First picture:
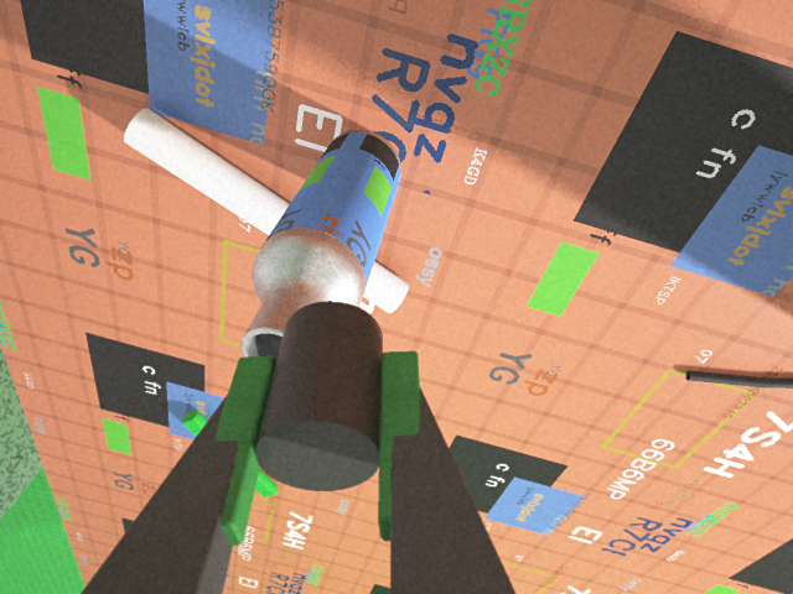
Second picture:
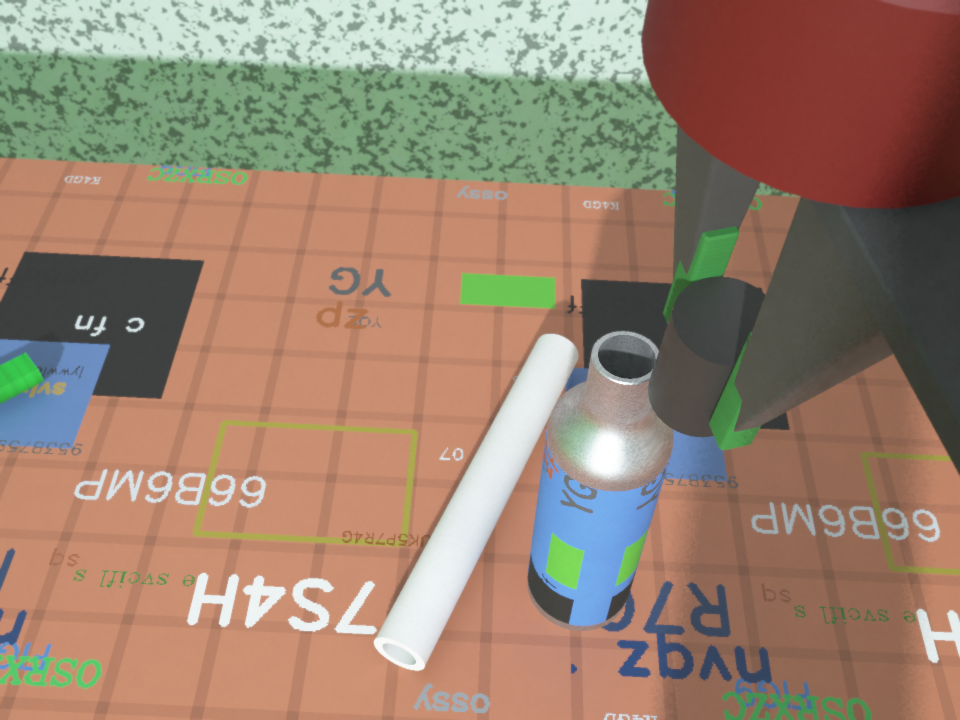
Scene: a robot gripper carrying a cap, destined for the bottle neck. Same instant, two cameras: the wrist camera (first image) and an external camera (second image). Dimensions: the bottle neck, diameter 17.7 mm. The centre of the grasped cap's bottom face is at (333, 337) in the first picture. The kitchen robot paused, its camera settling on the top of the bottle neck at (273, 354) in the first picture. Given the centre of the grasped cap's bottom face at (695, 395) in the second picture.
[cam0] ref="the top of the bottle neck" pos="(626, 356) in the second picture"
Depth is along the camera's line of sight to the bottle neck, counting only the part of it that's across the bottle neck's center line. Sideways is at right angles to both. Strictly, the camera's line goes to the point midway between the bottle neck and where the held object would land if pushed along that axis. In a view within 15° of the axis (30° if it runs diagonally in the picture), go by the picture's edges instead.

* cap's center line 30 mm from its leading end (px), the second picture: (724, 325)

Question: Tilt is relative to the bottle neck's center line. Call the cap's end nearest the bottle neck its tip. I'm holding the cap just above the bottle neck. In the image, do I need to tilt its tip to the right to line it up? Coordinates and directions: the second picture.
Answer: Yes
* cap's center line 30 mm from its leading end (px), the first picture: (319, 449)
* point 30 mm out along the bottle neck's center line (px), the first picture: (226, 453)

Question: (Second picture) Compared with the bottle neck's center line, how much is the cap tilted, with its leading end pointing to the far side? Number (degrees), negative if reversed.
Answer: 8

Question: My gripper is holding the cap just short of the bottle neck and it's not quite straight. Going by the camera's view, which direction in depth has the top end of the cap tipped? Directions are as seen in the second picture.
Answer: Toward the camera
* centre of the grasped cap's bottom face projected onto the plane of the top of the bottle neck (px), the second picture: (692, 404)
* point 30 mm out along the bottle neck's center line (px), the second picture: (645, 270)

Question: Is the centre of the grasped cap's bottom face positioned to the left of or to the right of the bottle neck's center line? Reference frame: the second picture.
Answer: right
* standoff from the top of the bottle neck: 0.36 cm

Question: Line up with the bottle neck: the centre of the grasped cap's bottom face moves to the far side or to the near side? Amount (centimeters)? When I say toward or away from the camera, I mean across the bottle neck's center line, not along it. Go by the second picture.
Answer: far side, 0.97 cm

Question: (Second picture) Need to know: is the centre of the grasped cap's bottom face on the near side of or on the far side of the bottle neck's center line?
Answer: near side
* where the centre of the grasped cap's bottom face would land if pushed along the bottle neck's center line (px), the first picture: (337, 327)
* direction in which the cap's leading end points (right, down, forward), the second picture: [-0.02, 0.53, 0.85]

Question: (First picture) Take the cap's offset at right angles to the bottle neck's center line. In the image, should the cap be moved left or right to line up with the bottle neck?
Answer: Left
